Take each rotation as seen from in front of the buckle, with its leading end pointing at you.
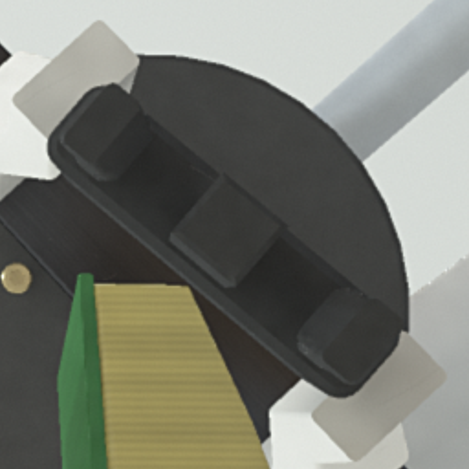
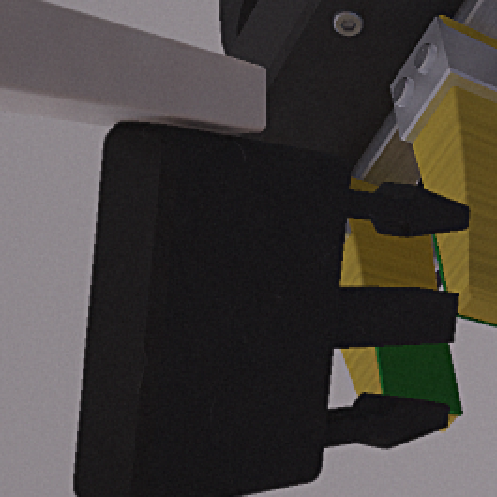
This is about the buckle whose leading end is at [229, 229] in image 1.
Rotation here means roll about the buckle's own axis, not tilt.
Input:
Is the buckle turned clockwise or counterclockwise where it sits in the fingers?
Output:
counterclockwise
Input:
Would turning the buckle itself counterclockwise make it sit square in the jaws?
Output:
no
